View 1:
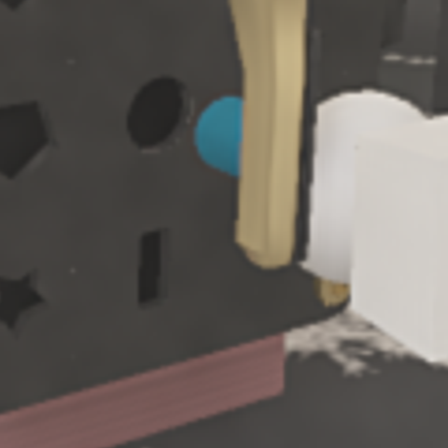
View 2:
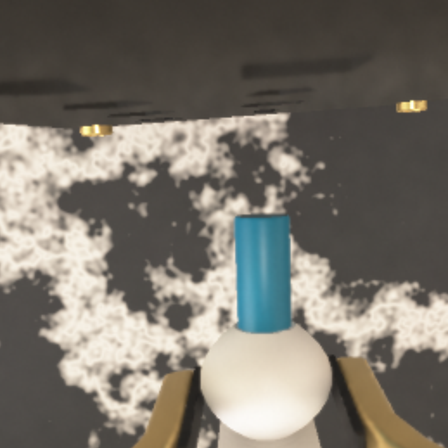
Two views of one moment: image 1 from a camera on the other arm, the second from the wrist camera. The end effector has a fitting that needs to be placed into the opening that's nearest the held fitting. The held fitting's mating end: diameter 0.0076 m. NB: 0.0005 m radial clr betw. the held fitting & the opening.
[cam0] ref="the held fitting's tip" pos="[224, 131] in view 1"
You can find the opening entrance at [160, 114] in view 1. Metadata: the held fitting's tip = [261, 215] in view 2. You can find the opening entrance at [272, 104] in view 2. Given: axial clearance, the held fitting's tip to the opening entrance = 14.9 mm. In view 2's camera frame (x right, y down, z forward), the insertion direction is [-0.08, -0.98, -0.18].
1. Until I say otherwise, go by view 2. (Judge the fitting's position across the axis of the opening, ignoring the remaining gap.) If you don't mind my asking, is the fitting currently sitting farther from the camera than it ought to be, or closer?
closer
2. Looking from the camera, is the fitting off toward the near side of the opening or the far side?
Near side
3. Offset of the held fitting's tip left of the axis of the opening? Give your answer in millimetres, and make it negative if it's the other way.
2.5
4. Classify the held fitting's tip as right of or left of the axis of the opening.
left
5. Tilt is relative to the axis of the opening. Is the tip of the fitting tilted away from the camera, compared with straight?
Yes
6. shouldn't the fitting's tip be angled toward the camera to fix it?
yes
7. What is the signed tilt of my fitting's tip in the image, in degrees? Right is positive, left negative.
3°
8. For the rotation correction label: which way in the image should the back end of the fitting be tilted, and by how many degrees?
Right, 3°
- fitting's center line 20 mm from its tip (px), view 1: [341, 180]
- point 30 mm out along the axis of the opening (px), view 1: [334, 196]
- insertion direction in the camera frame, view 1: [-0.67, -0.31, 0.68]
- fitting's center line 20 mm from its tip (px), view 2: [265, 356]
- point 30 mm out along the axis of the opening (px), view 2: [286, 312]
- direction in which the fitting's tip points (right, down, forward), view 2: [-0.03, -0.99, -0.13]
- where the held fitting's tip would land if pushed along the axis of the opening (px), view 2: [253, 104]
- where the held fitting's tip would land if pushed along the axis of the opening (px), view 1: [141, 93]
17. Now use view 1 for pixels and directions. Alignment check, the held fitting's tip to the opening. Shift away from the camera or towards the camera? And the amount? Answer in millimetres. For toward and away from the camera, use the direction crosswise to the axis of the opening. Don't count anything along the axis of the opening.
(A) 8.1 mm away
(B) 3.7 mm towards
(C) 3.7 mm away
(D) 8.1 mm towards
C
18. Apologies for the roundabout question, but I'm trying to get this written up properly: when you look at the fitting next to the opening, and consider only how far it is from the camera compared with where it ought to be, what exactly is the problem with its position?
It's too close to the camera
